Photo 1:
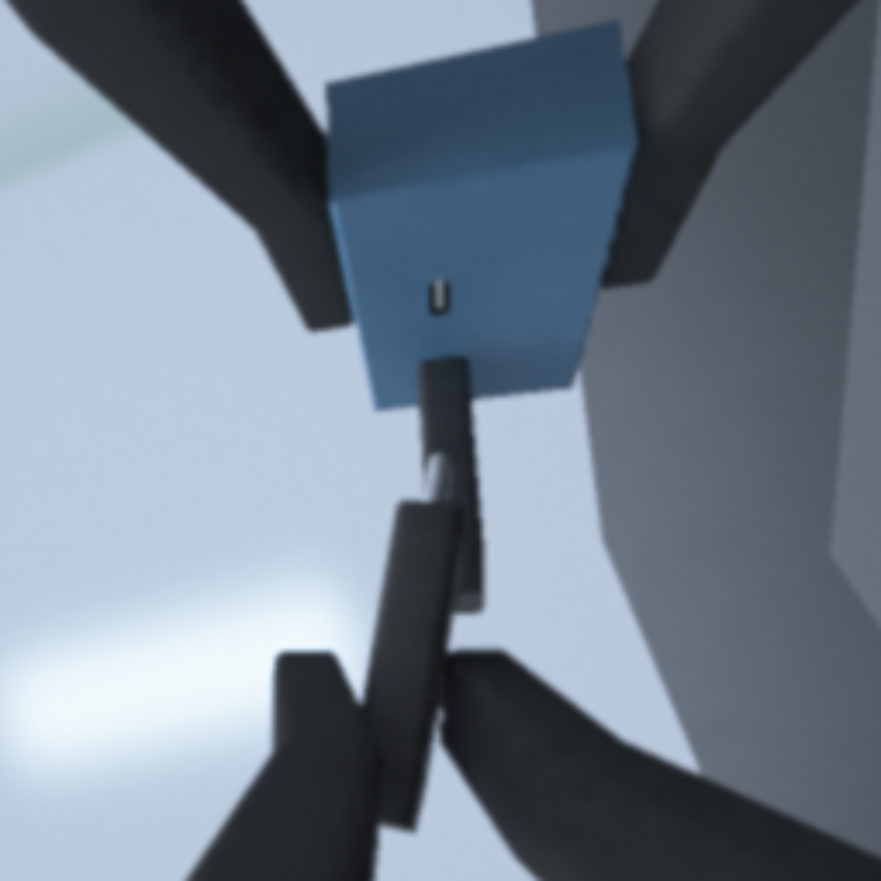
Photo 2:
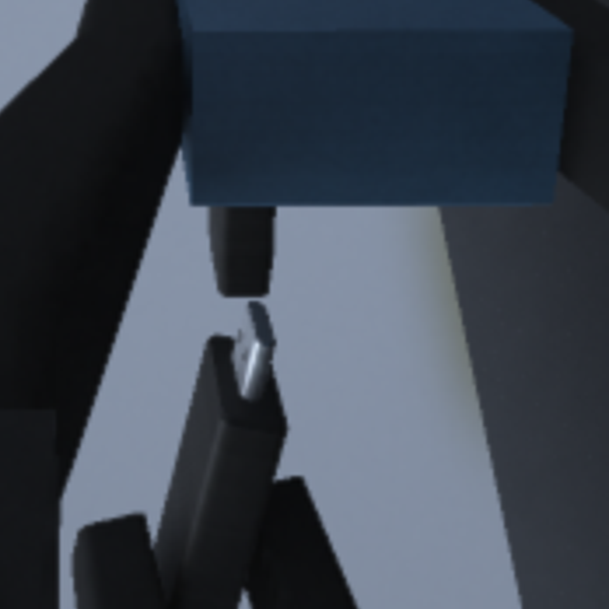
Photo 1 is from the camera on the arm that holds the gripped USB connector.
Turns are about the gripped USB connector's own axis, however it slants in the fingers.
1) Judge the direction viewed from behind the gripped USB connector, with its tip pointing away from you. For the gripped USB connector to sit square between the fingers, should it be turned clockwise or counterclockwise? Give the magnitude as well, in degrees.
15 degrees clockwise
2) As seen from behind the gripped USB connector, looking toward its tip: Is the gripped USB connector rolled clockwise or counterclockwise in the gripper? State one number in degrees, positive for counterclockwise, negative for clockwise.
15
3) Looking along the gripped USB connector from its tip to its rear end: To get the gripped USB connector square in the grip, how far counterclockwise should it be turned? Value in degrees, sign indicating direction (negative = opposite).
15
